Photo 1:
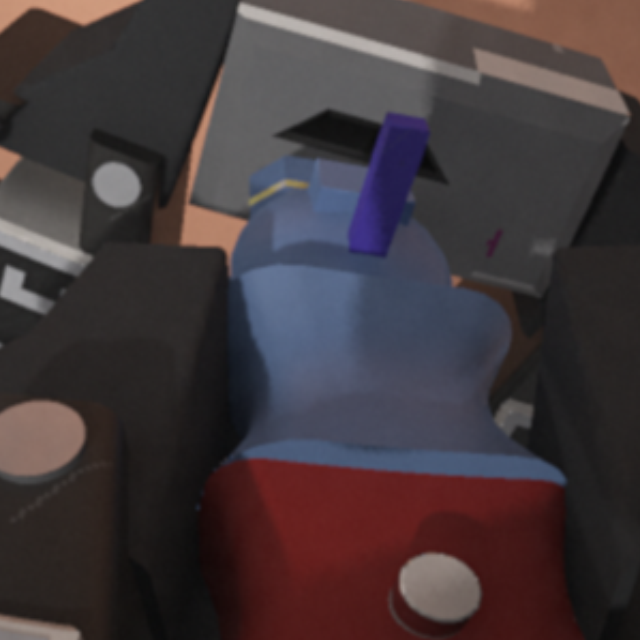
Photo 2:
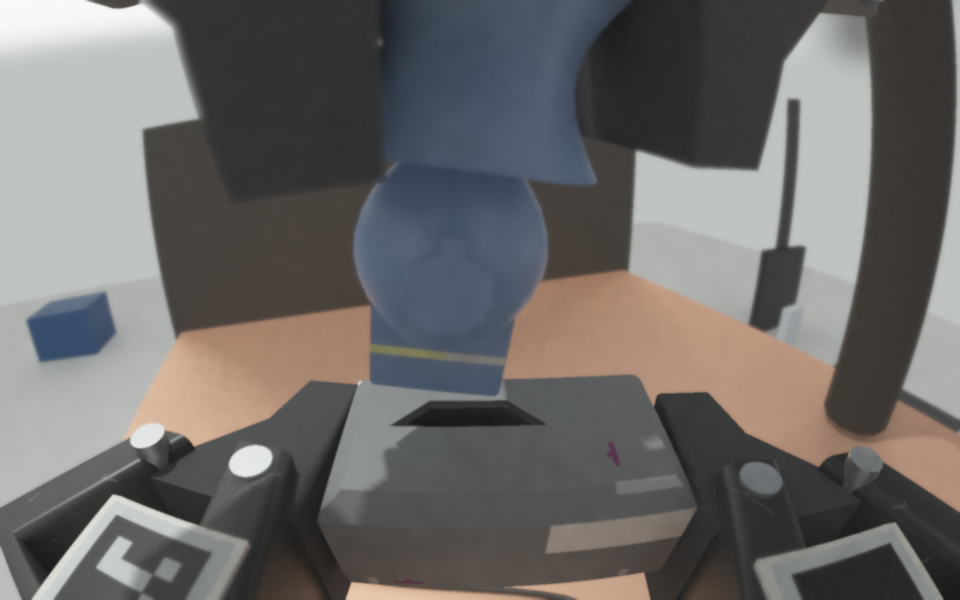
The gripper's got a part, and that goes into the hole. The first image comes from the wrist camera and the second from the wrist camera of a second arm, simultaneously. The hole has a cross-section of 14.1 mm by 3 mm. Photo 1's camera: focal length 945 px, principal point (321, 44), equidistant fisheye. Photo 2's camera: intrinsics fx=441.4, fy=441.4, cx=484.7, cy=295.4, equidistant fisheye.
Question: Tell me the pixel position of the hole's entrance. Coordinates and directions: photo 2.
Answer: (468, 413)
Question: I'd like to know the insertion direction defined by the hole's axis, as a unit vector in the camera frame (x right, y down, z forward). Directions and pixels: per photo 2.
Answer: [0.00, 0.89, 0.46]
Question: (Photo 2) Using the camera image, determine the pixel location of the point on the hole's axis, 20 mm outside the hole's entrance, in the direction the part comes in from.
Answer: (464, 239)
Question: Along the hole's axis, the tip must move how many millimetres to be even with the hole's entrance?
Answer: 5.3 mm
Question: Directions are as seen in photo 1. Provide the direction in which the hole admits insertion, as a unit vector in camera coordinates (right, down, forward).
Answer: [0.07, -0.38, 0.92]
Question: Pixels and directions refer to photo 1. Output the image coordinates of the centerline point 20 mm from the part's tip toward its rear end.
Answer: (350, 331)
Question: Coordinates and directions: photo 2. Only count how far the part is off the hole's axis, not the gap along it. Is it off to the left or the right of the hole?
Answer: left
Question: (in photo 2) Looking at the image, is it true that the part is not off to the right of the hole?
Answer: Yes
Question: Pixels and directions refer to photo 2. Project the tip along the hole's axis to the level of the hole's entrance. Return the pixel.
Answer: (437, 421)
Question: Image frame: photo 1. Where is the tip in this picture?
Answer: (326, 174)
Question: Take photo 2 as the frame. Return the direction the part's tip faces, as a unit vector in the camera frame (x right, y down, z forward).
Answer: [-0.15, 0.88, 0.45]
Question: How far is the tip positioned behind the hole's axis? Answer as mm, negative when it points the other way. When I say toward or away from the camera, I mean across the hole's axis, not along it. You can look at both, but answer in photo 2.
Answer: -1.1
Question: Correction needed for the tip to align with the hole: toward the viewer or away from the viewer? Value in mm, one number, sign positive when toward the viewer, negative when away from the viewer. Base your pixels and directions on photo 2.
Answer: -1.1
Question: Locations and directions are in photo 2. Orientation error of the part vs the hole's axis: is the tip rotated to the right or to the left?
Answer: Left
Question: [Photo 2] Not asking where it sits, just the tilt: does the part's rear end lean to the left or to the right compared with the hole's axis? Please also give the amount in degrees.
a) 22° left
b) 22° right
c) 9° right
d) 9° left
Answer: c
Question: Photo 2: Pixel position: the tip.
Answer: (434, 383)
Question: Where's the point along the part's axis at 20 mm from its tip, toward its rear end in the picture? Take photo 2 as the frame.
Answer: (459, 185)
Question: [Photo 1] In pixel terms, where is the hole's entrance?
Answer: (368, 141)
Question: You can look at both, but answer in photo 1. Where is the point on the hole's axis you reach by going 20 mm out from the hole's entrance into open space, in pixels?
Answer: (362, 274)
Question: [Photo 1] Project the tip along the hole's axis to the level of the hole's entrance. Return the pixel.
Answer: (329, 144)
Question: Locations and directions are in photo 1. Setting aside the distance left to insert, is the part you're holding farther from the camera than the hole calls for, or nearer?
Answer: Farther
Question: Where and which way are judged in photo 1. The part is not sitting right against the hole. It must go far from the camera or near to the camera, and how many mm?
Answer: Near to the camera, by 0.6 mm.
